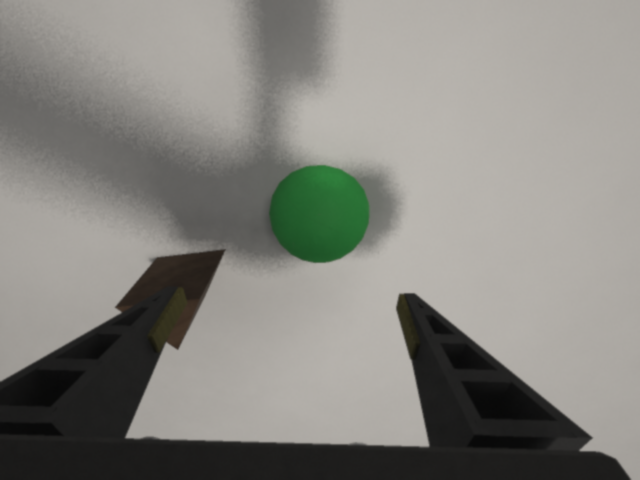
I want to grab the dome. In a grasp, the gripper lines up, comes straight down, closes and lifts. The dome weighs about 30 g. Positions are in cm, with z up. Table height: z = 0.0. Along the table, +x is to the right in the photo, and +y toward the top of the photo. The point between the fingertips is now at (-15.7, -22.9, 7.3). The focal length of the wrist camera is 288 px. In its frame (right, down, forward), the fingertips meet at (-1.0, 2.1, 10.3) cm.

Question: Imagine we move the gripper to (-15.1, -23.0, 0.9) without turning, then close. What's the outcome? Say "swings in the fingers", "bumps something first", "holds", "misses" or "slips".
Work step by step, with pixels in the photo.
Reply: Open fingertips: (245, 215) and (383, 219)
Their height above the table: 0.9 cm
Way in: clear.
The fingers overlap it by 2.0 cm from their tips.
Width at the pads: 5.4 cm
Once gripped, the pads press on it about 20° from head-on.
Weight: about 30 g
Center of mass: (319, 222), 0.2 cm horizontally from the middle of where it's gripped
The pads can hold that.
Answer: holds

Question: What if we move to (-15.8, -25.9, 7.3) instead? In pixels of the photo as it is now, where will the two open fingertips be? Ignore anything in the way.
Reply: (201, 348) and (384, 353)

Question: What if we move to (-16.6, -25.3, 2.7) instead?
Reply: (215, 269) and (356, 273)

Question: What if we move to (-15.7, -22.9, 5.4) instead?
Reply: (204, 263) and (387, 268)

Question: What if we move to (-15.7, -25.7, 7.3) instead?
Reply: (202, 344) and (387, 349)

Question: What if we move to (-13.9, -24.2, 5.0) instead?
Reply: (254, 281) and (423, 285)

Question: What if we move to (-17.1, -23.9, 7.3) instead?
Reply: (156, 313) and (357, 319)
